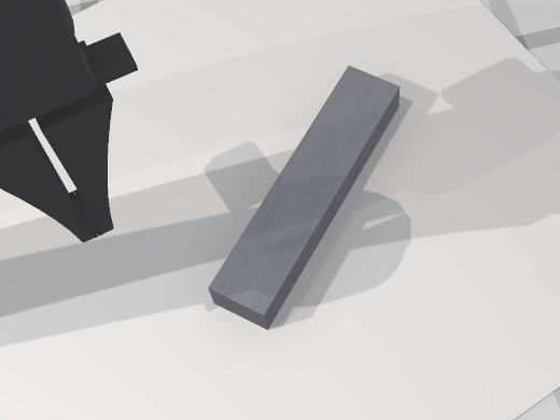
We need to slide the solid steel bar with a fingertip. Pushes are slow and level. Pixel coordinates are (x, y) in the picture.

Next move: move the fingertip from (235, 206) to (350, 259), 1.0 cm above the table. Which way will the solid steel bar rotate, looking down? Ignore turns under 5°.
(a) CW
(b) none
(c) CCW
c
